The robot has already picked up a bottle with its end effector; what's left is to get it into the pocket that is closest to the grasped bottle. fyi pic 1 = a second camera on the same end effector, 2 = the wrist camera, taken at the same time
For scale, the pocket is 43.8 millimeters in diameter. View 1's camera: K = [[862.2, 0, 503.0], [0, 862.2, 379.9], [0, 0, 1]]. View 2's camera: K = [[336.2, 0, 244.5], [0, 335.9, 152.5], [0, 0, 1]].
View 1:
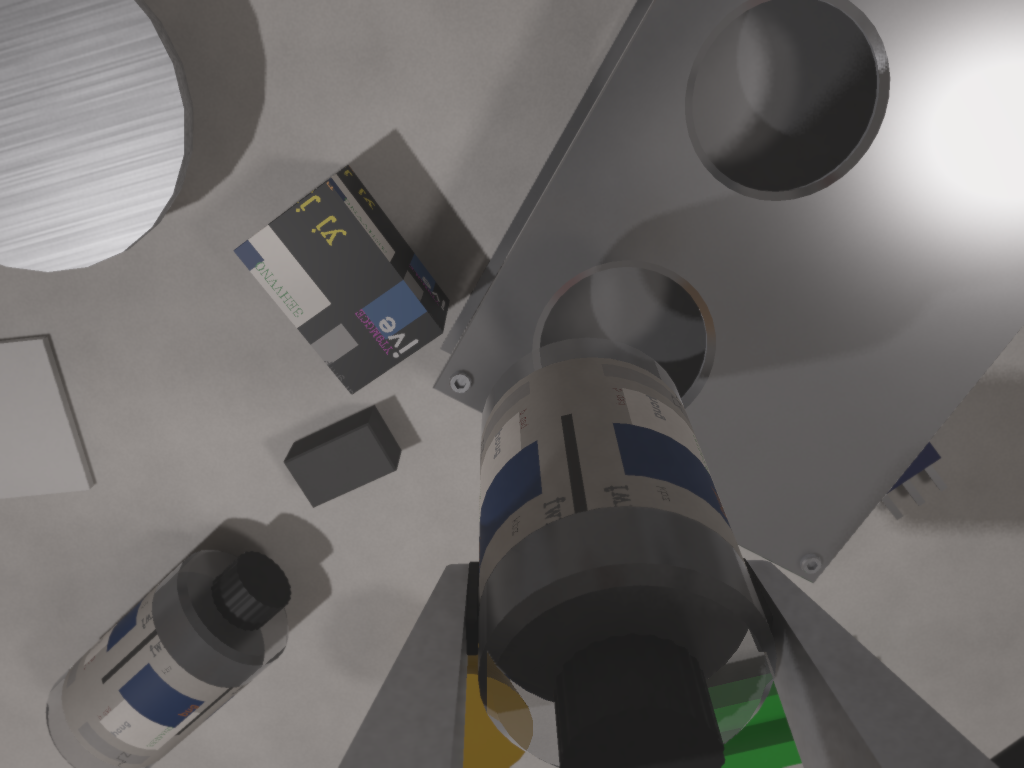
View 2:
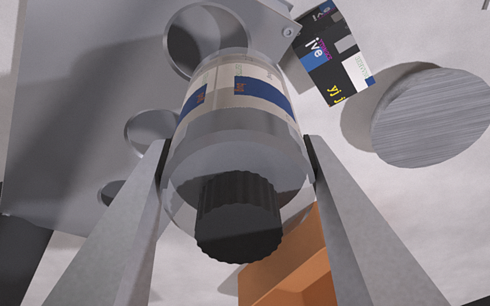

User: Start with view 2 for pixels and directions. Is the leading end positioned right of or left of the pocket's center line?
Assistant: right

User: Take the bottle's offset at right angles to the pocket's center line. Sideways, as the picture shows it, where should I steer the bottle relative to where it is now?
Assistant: Further left

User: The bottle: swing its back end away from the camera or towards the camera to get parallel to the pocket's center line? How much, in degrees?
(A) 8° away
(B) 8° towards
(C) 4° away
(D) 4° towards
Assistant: A

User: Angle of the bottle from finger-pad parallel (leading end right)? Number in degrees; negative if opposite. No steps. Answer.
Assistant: 1

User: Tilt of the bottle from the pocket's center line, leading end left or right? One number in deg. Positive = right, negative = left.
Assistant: 1
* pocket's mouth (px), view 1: [623, 350]
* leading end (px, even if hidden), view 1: [581, 423]
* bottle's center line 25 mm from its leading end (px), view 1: [594, 495]
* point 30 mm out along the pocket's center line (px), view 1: [641, 393]
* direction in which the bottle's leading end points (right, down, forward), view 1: [-0.02, -0.49, 0.87]
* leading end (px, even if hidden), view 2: [237, 93]
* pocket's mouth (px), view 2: [207, 47]
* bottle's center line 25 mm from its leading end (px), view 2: [237, 121]
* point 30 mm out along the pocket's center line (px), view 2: [204, 75]
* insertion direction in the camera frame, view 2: [-0.04, -0.67, 0.74]
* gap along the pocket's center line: 46.4 mm
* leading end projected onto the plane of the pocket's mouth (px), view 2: [235, 47]
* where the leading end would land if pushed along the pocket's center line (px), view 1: [565, 350]
